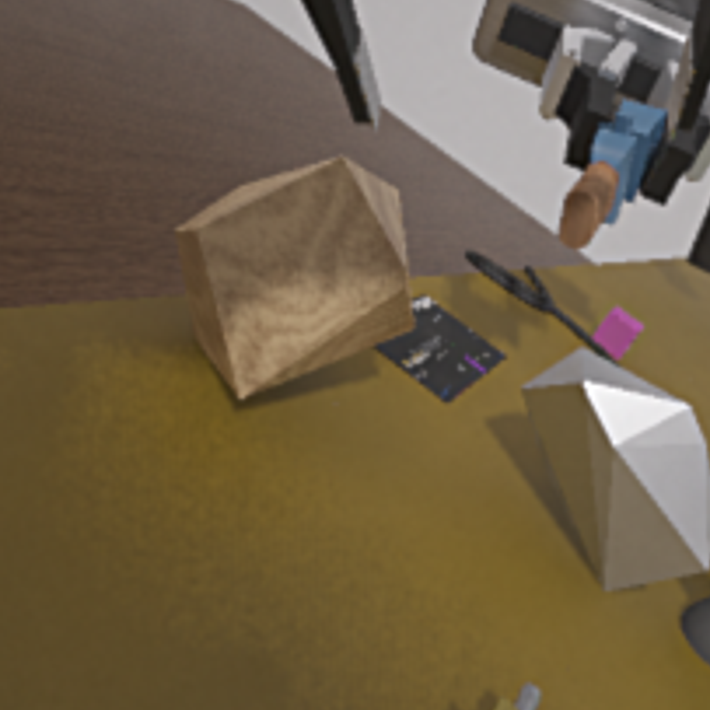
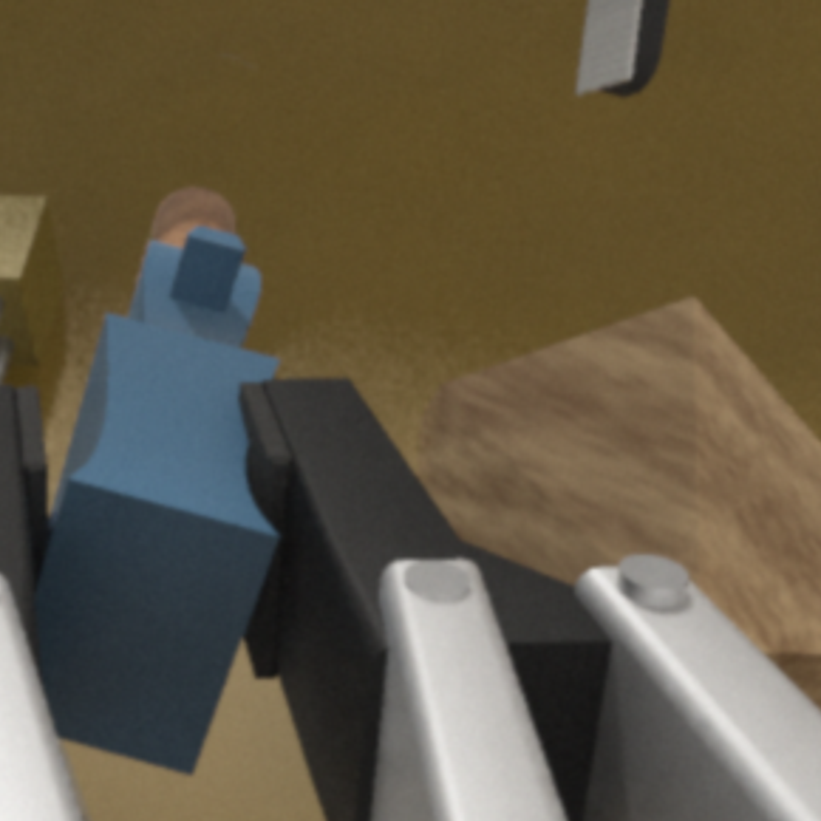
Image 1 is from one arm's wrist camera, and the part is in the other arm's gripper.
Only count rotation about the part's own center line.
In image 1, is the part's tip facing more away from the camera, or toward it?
toward
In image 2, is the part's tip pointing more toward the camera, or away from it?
away
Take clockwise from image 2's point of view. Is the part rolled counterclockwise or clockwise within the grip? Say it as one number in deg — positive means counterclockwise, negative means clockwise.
-13
